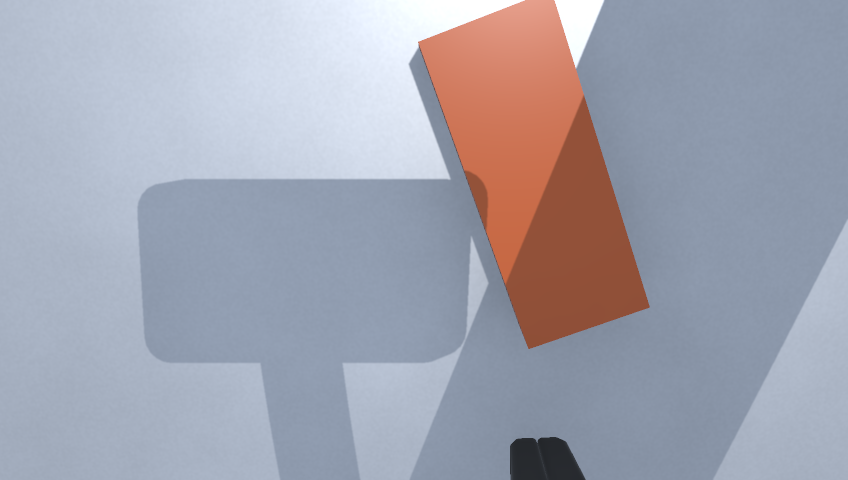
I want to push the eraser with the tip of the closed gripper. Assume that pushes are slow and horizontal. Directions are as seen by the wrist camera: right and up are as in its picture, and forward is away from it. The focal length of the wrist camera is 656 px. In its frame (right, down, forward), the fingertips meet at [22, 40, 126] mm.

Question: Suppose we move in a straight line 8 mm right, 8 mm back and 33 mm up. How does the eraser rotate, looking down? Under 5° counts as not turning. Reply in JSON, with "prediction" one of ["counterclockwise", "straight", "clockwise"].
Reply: {"prediction": "counterclockwise"}
